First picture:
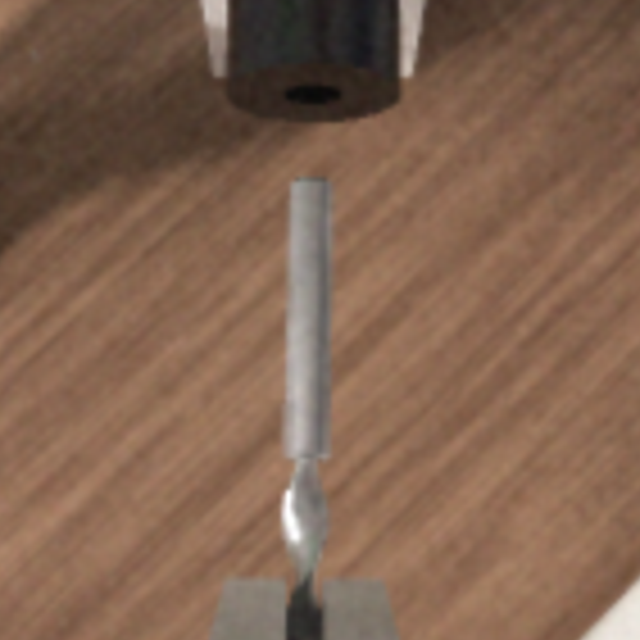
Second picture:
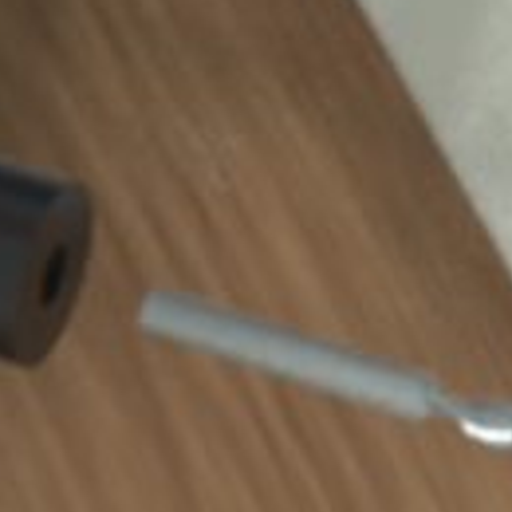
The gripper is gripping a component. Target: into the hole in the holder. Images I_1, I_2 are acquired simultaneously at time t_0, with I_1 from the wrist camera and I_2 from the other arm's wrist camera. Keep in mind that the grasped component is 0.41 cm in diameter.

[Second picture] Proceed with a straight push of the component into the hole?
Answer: Yes. It's lined up and straight, so guide it straight in.
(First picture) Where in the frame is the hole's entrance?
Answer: (312, 94)
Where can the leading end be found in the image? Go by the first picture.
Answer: (312, 181)
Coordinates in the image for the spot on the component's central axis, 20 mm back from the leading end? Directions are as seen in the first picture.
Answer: (308, 397)
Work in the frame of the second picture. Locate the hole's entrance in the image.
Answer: (54, 275)
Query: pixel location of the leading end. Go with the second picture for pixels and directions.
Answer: (145, 306)
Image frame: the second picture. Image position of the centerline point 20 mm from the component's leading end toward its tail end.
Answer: (366, 378)
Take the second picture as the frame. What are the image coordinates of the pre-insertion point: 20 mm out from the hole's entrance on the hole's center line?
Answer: (272, 345)
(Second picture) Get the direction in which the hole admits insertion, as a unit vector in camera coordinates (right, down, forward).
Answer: [-0.92, -0.33, 0.20]
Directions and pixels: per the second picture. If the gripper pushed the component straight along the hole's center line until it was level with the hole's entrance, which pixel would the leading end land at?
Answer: (54, 277)
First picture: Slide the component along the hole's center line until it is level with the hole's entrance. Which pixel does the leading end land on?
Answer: (312, 95)
